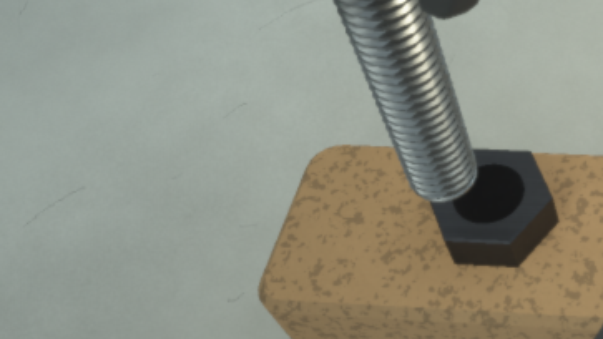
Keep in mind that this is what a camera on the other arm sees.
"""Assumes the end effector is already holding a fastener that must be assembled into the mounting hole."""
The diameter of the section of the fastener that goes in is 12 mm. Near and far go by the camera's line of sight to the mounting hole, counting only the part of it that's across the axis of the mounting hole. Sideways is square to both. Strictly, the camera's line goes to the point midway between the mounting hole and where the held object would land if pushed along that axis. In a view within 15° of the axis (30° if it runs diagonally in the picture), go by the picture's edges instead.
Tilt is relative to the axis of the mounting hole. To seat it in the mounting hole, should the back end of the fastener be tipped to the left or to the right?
left
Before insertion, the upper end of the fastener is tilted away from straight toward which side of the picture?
Right
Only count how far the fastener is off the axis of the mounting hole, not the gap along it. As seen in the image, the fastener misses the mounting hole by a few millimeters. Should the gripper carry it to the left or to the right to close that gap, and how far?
To the right, 6.1 mm
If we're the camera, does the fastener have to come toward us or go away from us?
away from us
